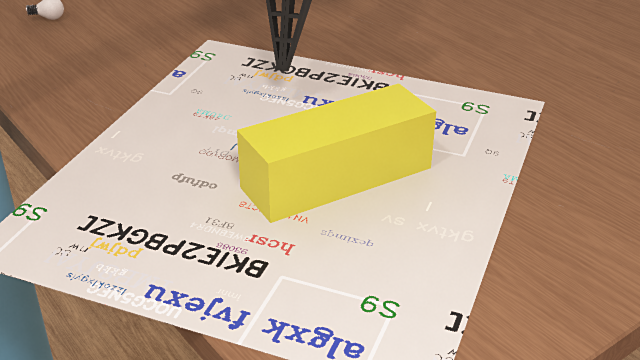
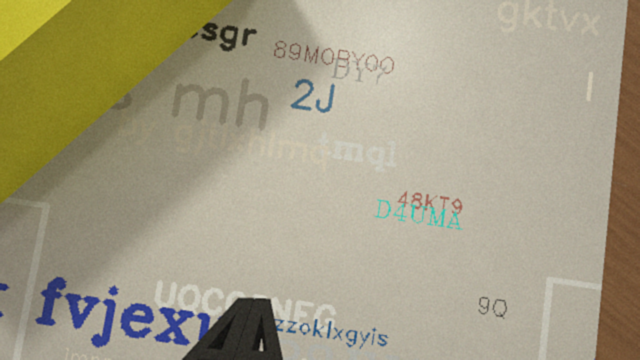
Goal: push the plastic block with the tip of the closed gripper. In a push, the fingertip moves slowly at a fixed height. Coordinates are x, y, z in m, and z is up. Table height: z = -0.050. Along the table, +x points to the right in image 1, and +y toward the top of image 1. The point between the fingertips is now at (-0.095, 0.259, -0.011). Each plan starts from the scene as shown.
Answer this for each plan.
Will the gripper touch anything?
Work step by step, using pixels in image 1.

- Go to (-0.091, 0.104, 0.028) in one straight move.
Path of the gripper's tip: (282, 70) to (280, 121)
Height above the table: 0.039 m to 0.078 m
Nothing is in the way.
Answer: No

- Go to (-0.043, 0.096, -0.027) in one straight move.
Path of the gripper's tip: (282, 70) to (343, 188)
Height above the table: 0.039 m to 0.023 m
After 0.096 m, a finger hits the plastic block at (318, 132).
Answer: Yes
